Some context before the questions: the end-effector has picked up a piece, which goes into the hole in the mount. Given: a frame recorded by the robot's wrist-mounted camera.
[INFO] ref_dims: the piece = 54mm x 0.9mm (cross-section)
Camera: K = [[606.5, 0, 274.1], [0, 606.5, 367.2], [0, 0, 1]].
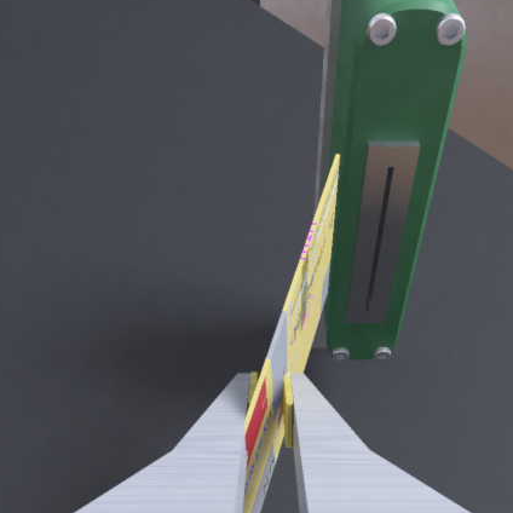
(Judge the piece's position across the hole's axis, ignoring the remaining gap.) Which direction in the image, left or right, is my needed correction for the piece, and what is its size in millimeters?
Right, 12.3 mm
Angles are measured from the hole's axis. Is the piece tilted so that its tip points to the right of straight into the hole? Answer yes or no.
yes
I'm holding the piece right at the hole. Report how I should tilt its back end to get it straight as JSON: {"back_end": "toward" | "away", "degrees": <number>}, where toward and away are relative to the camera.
{"back_end": "toward", "degrees": 7.5}
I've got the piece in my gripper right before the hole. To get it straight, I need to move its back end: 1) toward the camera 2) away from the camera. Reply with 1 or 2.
1
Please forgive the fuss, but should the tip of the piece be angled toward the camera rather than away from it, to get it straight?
No
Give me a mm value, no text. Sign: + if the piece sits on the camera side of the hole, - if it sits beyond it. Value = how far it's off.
19.7
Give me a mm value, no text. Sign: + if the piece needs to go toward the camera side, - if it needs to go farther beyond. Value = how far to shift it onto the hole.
-19.7
